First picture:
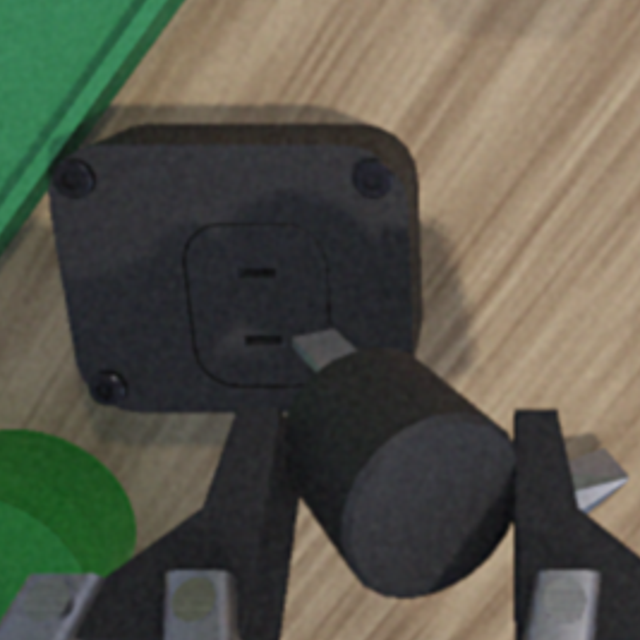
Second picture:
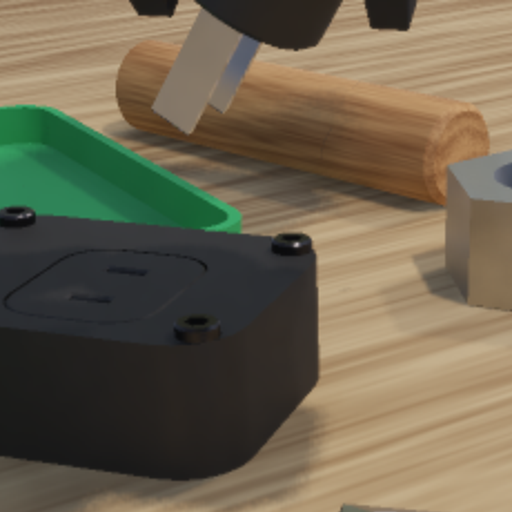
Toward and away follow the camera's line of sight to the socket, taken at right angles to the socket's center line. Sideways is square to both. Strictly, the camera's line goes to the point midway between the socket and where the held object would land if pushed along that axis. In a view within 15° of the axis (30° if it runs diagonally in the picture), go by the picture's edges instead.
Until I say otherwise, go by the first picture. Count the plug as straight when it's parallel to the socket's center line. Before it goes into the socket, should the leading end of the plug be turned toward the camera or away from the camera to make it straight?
toward

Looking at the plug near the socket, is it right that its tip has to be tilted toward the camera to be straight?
Yes

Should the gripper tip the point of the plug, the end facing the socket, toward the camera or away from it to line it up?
Toward the camera

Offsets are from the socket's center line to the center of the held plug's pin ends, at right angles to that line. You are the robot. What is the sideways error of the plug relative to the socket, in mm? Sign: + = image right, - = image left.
+13 mm

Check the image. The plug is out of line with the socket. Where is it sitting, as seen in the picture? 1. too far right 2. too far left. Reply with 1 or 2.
1

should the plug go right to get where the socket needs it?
no

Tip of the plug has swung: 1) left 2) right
1
